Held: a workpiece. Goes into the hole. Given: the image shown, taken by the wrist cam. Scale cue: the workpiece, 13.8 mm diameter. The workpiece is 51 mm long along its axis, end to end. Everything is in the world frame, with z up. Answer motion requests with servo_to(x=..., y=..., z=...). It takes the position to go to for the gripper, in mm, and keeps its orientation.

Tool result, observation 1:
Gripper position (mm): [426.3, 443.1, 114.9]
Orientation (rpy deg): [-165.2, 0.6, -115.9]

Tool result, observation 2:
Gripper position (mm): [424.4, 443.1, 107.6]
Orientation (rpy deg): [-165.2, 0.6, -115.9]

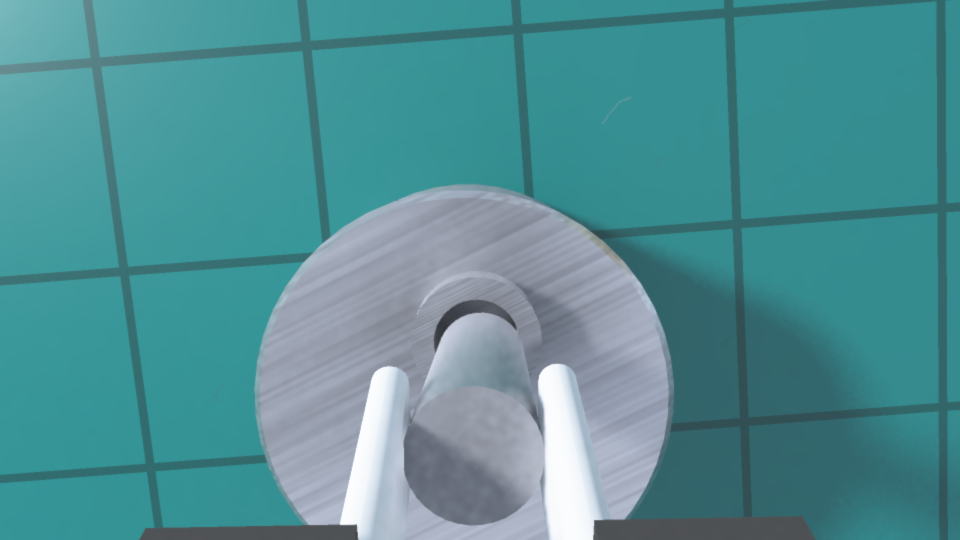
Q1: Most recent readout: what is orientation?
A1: [-165.2, 0.6, -115.9]
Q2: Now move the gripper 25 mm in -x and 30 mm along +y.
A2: servo_to(x=399.4, y=473.1, z=107.6)
